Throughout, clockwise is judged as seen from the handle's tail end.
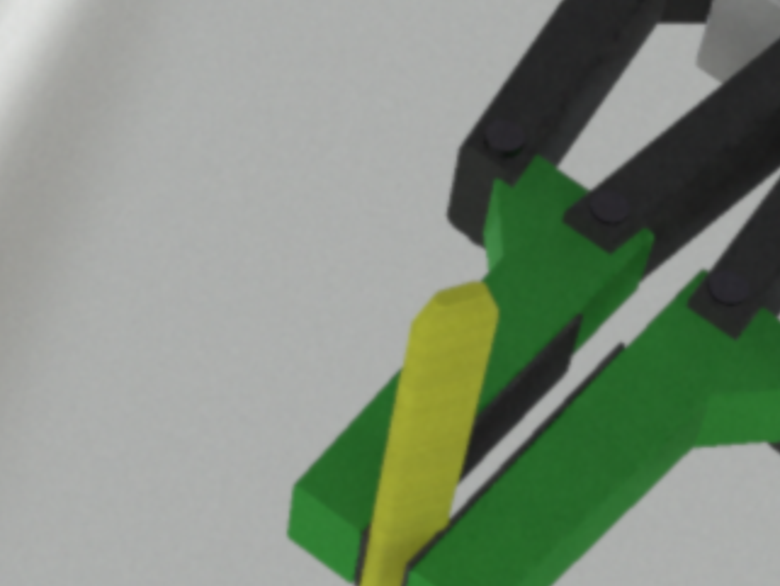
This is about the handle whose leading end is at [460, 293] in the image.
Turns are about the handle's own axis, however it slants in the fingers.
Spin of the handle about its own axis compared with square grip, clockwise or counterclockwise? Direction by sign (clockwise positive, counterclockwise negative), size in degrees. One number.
-28

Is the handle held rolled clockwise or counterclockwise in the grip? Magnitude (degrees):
Counterclockwise, 28°
